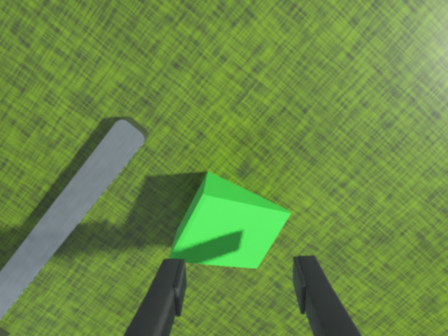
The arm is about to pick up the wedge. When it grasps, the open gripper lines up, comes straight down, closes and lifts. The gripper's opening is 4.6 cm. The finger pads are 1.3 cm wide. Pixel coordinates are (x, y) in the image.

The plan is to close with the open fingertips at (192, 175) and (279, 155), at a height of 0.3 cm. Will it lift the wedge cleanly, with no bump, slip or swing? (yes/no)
no
